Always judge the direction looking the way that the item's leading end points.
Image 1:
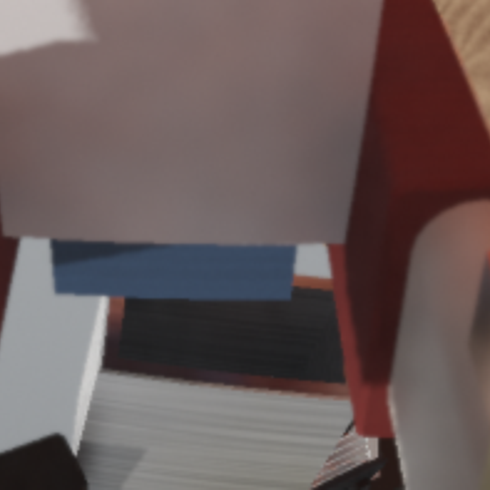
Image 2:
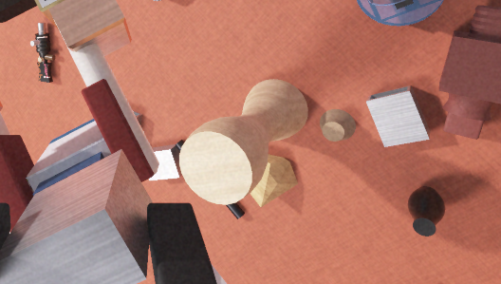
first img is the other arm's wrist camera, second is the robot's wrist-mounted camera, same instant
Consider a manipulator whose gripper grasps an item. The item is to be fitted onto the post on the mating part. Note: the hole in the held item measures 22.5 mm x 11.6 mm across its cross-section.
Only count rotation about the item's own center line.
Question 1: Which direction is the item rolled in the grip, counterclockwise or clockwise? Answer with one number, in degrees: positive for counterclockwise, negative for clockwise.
30

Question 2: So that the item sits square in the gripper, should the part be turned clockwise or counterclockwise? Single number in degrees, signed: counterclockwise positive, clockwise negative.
-30
